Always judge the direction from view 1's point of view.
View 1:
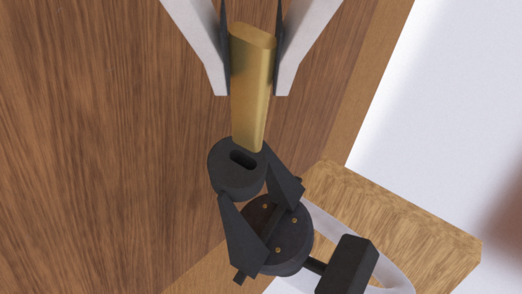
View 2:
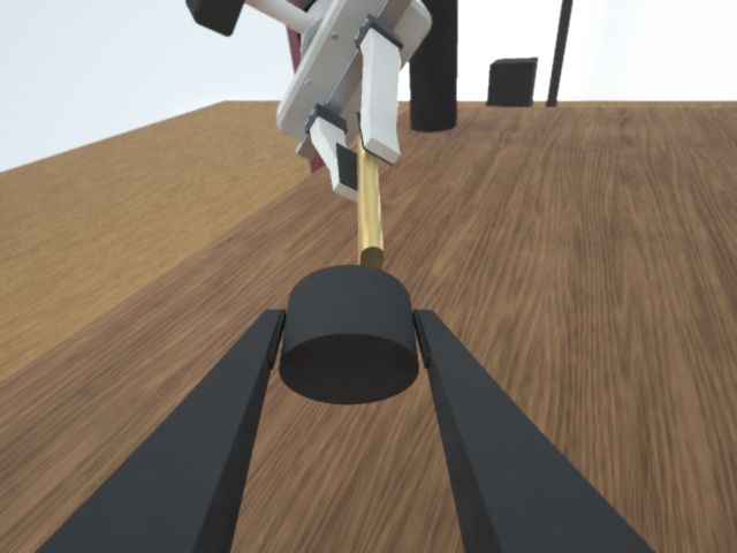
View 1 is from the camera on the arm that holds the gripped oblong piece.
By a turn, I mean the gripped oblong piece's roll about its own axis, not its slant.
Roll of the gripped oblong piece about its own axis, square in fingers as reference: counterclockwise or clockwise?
clockwise
